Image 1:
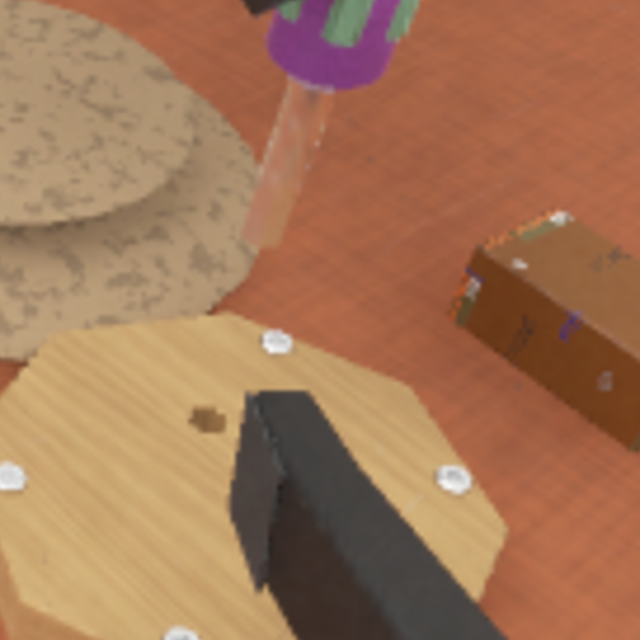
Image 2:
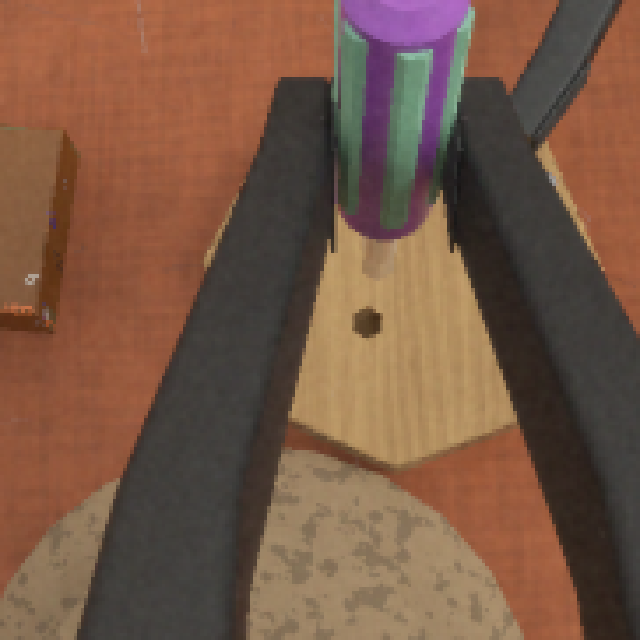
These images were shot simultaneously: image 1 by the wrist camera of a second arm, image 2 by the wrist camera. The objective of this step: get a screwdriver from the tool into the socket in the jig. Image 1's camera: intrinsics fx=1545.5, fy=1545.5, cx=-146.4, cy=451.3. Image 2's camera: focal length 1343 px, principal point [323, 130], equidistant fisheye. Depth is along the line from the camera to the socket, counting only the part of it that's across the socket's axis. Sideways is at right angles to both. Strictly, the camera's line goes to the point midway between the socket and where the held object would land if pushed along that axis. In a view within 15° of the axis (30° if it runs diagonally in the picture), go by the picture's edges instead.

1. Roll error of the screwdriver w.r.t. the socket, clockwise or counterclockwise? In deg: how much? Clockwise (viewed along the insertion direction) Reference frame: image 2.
Unclear from this view: somewhere between 6 degrees clockwise and 22 degrees counterclockwise. A closer look or another angle would help.
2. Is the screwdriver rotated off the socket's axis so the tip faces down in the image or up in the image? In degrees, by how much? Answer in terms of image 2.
4 degrees down
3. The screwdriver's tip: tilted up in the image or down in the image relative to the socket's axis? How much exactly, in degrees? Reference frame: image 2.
4 degrees down
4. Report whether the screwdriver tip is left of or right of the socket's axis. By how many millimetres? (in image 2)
2.8 mm right
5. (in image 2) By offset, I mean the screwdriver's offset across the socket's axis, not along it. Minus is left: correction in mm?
-2.8 mm
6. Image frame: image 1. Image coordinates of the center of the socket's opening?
[207, 419]
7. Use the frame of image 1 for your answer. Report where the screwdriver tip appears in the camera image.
[260, 236]
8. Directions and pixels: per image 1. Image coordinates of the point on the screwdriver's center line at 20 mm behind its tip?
[298, 129]
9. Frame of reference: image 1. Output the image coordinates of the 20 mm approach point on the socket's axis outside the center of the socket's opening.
[235, 329]
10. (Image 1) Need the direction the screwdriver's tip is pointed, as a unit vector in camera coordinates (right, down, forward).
[-0.06, 0.63, 0.77]
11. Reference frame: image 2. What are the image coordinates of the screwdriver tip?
[377, 265]
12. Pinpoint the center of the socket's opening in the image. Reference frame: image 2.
[367, 322]
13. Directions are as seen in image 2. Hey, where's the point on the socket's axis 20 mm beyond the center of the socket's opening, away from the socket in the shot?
[364, 299]
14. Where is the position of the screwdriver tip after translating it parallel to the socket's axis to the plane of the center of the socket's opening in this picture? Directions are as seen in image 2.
[380, 317]
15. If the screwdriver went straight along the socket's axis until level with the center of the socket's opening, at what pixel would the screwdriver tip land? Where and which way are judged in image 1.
[201, 429]
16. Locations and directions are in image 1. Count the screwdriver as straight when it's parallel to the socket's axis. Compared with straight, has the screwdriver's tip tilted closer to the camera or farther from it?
Farther from the camera.
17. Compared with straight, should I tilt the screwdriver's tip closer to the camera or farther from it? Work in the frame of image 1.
Closer to the camera.
